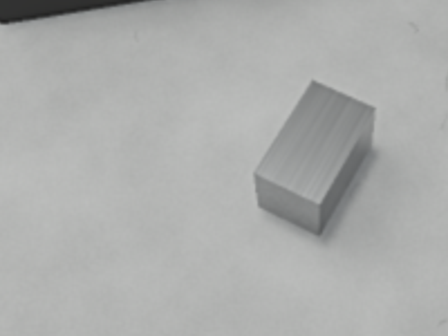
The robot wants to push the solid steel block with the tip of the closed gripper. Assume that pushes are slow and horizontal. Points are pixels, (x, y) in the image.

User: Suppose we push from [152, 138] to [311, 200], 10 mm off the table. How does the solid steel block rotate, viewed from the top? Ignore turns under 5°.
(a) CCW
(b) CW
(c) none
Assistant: a
